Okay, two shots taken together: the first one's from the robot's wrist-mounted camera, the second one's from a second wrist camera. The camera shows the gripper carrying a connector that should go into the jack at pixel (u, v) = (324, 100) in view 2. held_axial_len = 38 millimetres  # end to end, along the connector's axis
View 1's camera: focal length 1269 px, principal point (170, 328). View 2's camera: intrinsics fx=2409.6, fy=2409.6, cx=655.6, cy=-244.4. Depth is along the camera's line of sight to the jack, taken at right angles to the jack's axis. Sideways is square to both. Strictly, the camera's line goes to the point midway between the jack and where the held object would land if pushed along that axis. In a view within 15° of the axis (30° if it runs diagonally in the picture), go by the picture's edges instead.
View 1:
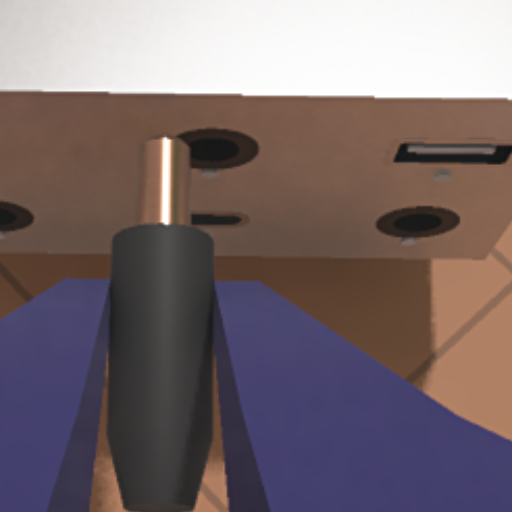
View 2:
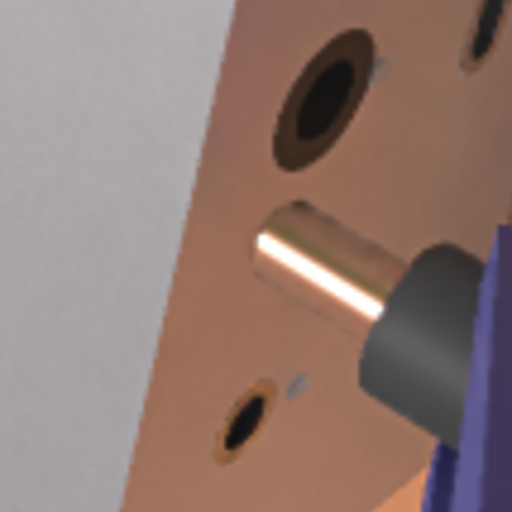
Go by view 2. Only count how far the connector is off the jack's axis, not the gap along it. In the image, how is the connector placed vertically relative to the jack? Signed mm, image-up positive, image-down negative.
-8.8 mm
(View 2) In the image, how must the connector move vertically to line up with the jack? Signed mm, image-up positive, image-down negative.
+8.8 mm
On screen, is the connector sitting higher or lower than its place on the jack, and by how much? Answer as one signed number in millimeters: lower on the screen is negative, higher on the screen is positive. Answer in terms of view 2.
-8.8 mm
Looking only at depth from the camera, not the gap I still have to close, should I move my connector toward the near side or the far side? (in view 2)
Toward the far side.
